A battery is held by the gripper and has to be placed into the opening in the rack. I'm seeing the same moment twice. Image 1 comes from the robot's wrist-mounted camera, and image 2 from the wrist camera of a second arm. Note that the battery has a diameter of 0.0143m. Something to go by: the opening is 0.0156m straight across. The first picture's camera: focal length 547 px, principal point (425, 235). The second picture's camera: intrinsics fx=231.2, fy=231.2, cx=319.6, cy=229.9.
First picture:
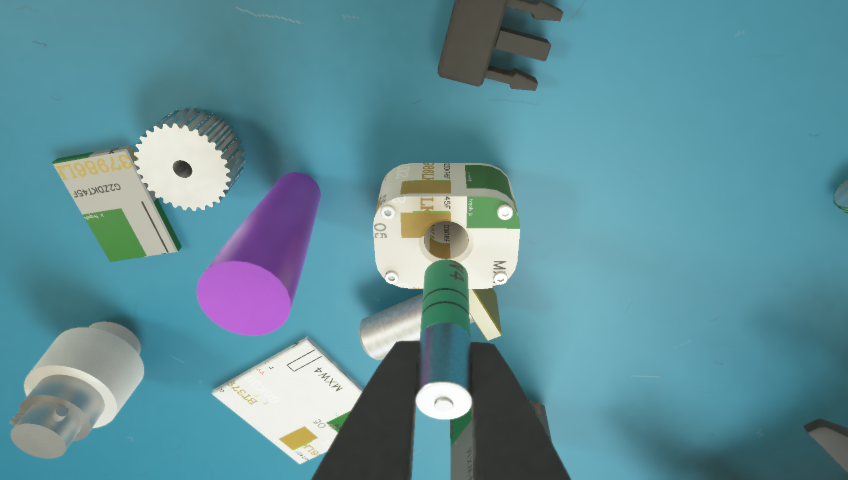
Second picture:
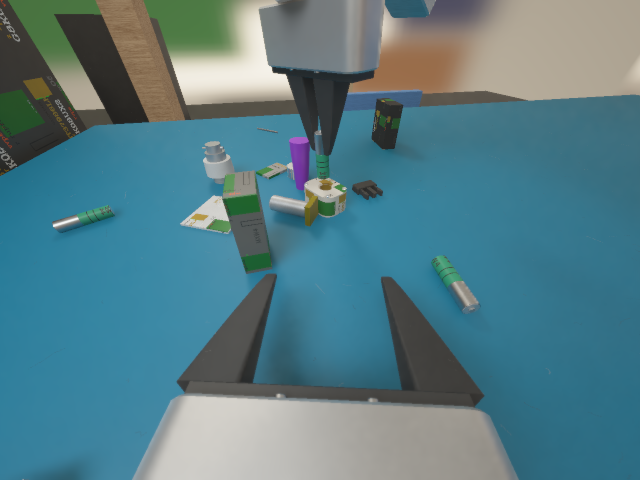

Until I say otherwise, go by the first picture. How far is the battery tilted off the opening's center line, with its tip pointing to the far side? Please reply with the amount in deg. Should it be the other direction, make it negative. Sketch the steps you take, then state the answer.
If it were straight, the battery would be seen about 35° from end-on
It's seen about 39° from end-on
Its rear end leans 39 - 35 = 4° to the far side, so its tip points to the near side
=> -4
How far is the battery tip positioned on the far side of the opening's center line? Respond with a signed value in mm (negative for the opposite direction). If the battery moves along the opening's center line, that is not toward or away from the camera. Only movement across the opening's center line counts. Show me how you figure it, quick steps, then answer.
The first picture: tip at (446, 276), opening at (446, 243)
The second picture: tip at (323, 176), opening at (325, 186)
Let g be the gap along the axis, d the offset away from the first picture's camera, and s the offset to the right in the first picture
s ≈ -0.1 mm
In the first picture it looks 10.8 mm out along the axis: 0.53 g + 0.85 d = 10.8
In the second picture it looks 11.3 mm out along the axis: 0.88 g - 0.33 d - 0.35 s = 11.3
Solving: g = 14.2 mm, d = 3.8 mm
=> +3.8
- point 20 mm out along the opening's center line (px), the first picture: (446, 276)
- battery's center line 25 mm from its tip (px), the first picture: (445, 331)
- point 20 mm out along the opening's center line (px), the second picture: (325, 171)
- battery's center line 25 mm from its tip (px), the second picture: (322, 155)
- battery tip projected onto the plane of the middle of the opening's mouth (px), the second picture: (323, 187)
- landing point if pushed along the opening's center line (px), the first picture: (446, 252)
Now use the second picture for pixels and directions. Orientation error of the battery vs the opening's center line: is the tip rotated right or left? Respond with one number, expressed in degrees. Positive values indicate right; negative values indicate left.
+3
